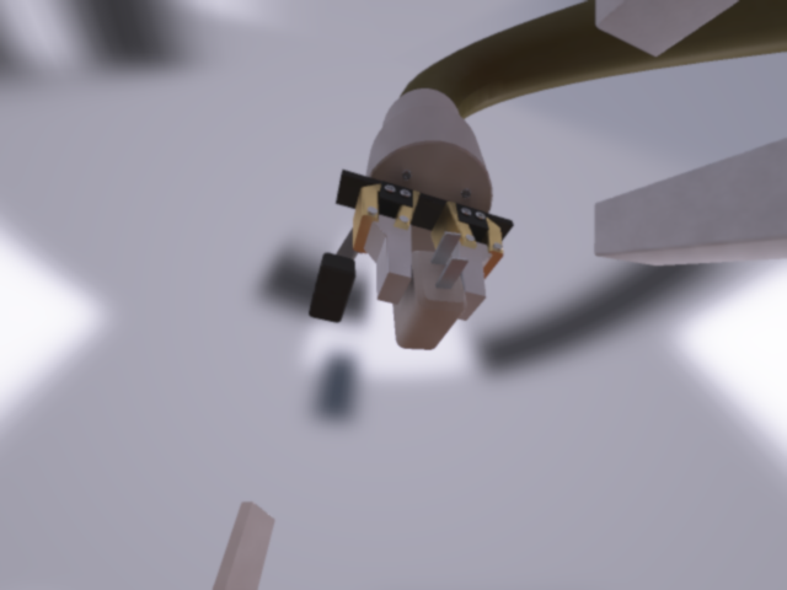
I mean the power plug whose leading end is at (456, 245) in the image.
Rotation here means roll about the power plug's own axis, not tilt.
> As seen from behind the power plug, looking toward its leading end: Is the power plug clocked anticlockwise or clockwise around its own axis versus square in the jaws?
clockwise
